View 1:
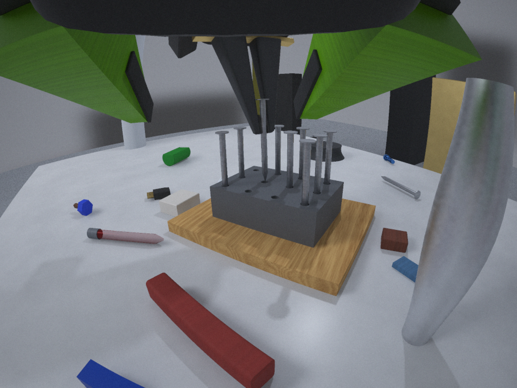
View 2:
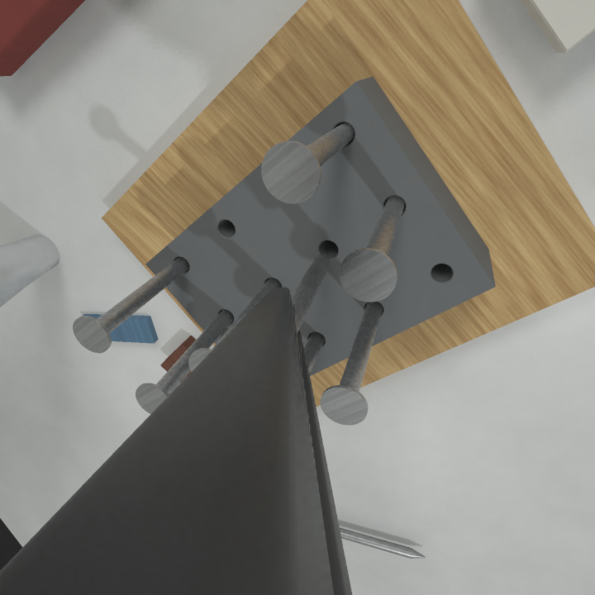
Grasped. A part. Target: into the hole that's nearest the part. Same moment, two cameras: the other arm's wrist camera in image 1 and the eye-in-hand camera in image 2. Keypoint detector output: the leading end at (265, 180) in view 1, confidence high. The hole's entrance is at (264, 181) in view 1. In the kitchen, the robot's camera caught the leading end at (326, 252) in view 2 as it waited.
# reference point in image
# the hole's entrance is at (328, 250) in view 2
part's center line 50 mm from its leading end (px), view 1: (263, 129)
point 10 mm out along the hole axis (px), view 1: (264, 172)
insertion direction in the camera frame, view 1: [0.02, 0.92, 0.39]
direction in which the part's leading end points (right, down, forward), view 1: [0.04, 0.93, 0.35]
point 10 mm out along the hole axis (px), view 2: (321, 261)
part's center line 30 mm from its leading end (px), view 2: (305, 292)
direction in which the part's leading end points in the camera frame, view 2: [0.25, -0.45, 0.86]
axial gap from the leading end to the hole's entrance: 1 mm
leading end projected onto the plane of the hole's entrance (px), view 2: (327, 251)
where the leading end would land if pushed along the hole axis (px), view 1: (265, 181)
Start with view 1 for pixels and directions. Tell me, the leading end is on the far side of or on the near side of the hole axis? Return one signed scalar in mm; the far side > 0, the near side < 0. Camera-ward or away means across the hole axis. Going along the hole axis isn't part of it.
0
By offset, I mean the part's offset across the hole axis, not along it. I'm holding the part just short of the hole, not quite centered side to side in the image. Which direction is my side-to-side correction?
Leftward.
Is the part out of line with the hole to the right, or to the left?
right
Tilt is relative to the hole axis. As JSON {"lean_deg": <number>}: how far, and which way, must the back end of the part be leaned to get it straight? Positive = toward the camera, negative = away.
{"lean_deg": 2}
